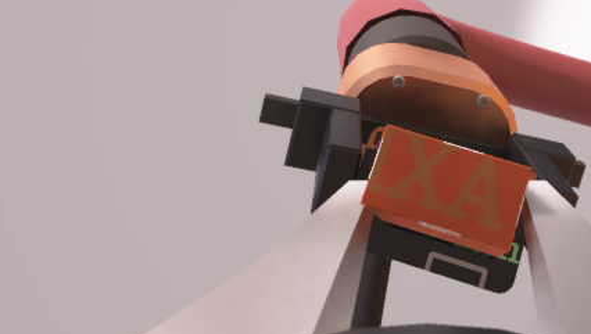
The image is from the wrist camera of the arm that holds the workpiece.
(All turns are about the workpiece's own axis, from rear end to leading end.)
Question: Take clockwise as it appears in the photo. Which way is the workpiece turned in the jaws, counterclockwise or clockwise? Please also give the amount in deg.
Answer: 17° clockwise
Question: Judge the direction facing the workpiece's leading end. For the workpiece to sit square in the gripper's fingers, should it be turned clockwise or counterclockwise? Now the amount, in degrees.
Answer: 17° clockwise
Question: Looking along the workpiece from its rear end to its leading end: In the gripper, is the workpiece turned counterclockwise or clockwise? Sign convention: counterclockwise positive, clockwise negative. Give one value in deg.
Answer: -17
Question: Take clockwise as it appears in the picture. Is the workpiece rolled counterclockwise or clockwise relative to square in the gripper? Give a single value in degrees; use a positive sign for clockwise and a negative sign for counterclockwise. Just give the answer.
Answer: 17
